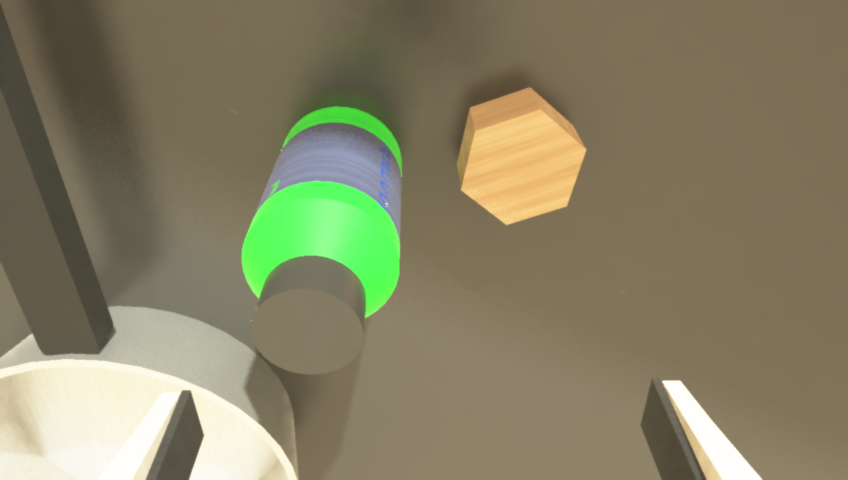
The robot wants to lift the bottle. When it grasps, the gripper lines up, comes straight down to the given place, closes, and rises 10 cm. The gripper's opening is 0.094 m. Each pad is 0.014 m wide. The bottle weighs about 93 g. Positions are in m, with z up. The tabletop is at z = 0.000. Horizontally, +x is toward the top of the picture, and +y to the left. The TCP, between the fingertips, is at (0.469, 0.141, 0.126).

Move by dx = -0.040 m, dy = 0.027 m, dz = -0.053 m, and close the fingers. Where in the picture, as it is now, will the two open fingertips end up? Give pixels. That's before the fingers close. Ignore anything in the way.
(183, 371) and (484, 364)

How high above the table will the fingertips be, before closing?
0.073 m

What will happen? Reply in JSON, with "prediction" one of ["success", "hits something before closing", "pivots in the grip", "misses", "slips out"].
{"prediction": "misses"}

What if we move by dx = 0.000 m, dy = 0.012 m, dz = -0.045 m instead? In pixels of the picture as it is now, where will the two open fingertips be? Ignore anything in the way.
(201, 283) and (549, 276)

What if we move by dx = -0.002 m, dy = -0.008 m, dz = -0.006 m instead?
(245, 396) and (672, 386)

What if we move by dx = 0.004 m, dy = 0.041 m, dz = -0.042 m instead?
(83, 279) and (443, 271)
